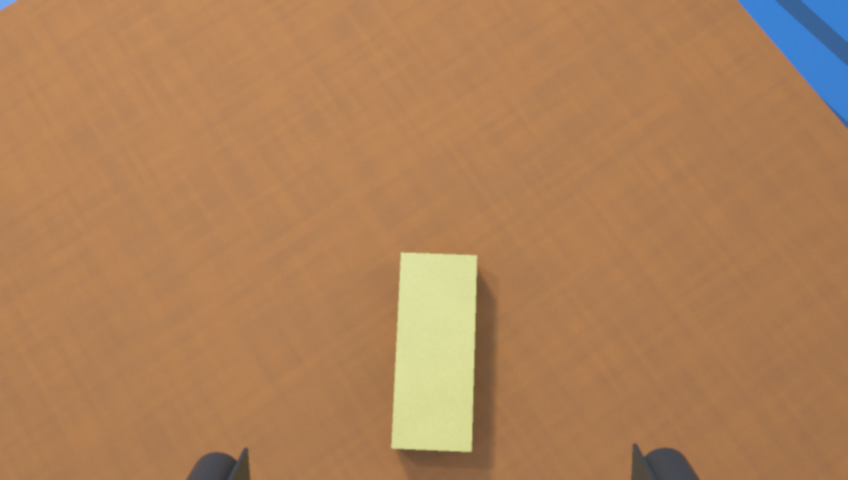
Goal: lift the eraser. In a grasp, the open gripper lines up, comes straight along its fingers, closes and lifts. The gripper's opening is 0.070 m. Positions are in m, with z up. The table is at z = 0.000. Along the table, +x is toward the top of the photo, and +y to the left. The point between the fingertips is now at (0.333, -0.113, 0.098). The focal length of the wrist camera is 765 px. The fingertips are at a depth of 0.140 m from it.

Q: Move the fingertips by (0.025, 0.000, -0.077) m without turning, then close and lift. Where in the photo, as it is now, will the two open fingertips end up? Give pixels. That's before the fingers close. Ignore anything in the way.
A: (317, 360) and (559, 357)

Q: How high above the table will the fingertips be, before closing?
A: 0.020 m

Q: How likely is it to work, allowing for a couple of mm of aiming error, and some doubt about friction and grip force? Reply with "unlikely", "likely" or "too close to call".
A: unlikely
